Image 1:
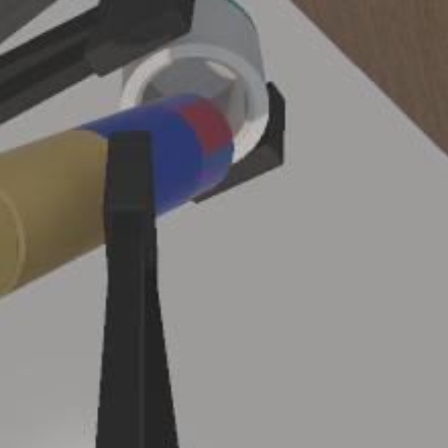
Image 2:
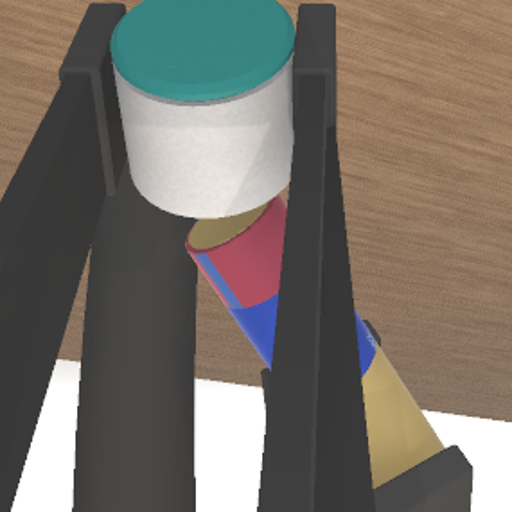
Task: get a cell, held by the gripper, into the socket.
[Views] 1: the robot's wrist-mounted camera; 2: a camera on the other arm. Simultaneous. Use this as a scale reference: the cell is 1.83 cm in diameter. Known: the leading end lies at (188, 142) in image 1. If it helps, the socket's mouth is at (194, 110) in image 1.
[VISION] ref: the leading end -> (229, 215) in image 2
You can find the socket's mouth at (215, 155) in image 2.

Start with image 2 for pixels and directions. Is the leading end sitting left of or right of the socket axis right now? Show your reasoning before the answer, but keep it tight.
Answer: Leading end at (229, 215), socket at (215, 155)
Gap along the axis ≈ 13.2 mm
Pushed straight in, it lands at (224, 159)
Its miss has a component of 8.8 px right
Scale that way ≈ 6.11 px/mm
Offset = 8.8 / 6.11 = 1.4 mm
Answer: Right

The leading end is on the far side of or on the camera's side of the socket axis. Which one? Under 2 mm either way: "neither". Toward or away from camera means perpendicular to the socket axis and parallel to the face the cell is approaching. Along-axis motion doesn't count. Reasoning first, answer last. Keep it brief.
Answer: Image 2: leading end at (229, 215), socket at (215, 155)
Image 1: leading end at (188, 142), socket at (194, 110)
Let g be the gap along the axis, d the offset away from image 2's camera, and s the offset to the right in image 2
s ≈ 1.4 mm
In image 2 it looks 10.4 mm out along the axis: 0.73 g - 0.68 d = 10.4
In image 1 it looks -1.5 mm across the axis (right is positive): 0.94 d - 0.33 s = -1.5
Solving: g = 13.2 mm, d = -1.1 mm
Answer: neither

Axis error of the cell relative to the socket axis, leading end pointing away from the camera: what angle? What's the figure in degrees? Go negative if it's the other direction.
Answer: 21

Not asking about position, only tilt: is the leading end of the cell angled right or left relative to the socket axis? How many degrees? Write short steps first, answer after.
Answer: Leading end at (229, 215)
50 mm back along its center line: (370, 424)
If it were straight, that would be at (246, 392)
The difference has a component of 115.3 px right
At about 5.23 px/mm, that's 115.3 / 5.23 = 22.0 mm
Its back end leans asin(22.0 / 50) = 26° that way, so its leading end points left
Answer: Left, 26°
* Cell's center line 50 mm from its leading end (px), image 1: (29, 210)
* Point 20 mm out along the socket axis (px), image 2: (223, 239)
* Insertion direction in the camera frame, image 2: [-0.01, -0.82, -0.57]
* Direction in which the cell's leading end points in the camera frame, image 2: [-0.49, -0.83, -0.27]
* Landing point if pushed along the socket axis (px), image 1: (186, 106)

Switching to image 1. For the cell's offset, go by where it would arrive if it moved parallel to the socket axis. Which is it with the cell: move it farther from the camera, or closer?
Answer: Move it farther from the camera, 1.0 mm.
